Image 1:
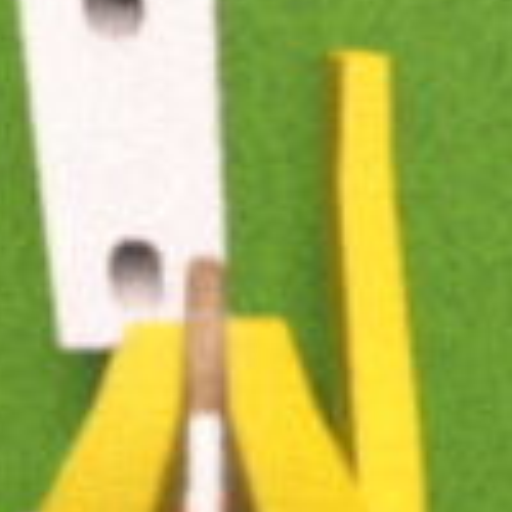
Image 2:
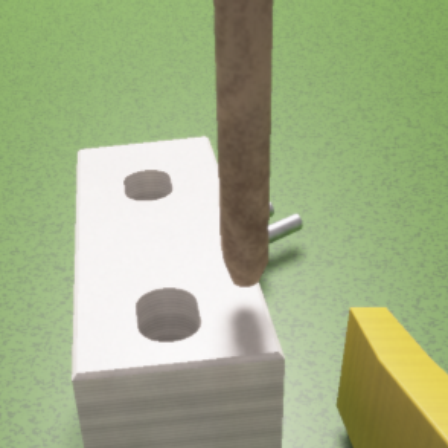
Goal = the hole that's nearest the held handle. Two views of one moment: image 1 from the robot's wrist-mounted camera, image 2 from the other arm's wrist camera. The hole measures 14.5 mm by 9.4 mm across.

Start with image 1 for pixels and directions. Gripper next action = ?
Roll the held handle 3° counterclockwise, as seen from its back end. Move the held handle 11 mm left and 3 mm farther from the camera. Then slide it straight in.

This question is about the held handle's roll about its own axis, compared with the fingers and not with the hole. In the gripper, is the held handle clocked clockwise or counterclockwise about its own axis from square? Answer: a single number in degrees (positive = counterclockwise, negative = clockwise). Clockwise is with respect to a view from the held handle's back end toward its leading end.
0
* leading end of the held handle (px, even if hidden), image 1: (204, 277)
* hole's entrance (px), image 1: (136, 278)
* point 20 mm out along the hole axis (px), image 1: (129, 327)
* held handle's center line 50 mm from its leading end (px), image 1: (204, 425)
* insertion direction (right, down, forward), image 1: [0.00, -0.47, 0.88]
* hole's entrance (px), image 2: (167, 313)
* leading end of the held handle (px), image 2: (243, 275)
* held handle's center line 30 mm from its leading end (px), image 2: (242, 60)
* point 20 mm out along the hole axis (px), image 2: (157, 186)
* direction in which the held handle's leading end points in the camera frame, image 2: [0.08, 0.79, 0.61]
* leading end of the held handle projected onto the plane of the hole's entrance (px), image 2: (244, 300)
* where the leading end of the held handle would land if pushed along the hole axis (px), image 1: (204, 267)
